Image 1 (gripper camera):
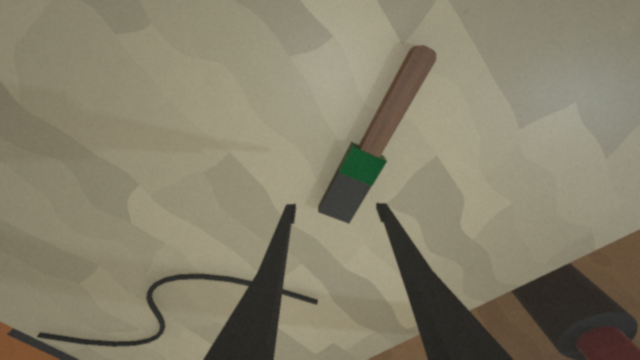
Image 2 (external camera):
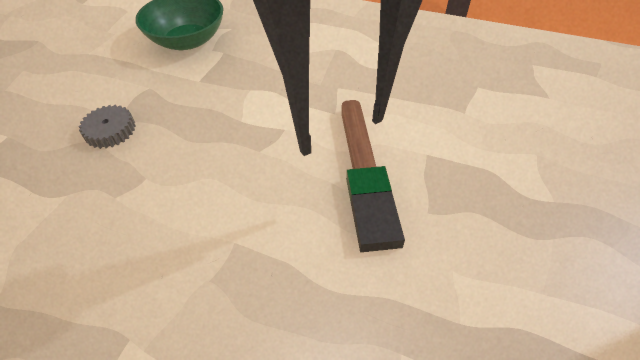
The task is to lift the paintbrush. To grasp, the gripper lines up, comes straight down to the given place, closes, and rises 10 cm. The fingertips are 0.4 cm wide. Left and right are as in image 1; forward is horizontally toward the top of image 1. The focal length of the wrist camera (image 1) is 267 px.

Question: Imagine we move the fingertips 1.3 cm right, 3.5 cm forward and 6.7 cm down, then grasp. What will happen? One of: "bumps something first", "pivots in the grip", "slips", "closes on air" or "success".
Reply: bumps something first

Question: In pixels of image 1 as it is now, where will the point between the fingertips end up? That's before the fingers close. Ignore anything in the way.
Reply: (348, 124)

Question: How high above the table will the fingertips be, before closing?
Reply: 0.8 cm
